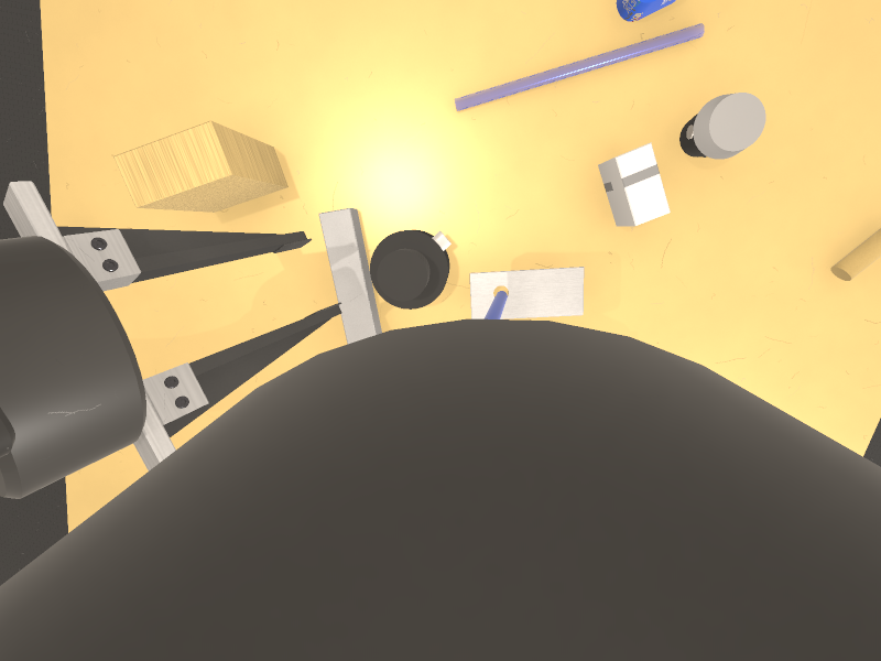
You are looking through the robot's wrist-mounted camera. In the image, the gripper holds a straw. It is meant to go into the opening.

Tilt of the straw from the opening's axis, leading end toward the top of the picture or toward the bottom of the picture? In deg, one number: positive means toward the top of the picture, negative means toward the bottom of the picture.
0
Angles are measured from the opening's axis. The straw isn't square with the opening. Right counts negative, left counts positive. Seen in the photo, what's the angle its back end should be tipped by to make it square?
-9°
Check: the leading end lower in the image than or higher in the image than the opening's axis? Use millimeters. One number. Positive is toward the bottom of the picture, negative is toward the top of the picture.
1.8
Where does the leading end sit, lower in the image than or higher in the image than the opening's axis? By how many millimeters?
1.8 mm lower
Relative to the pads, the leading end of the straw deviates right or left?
Right
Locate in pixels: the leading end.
(501, 296)
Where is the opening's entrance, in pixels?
(501, 293)
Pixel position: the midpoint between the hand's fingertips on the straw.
(471, 358)
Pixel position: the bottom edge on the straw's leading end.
(501, 302)
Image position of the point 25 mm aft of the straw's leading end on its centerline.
(498, 303)
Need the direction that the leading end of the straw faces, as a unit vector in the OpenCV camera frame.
[0.20, -0.23, 0.95]
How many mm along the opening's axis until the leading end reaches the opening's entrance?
Can't tell exactly when looking along the axis: probably 0 to 22 mm. A side view would settle it.
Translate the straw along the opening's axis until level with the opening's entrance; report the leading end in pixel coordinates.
(501, 295)
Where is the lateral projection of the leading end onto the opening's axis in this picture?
(501, 293)
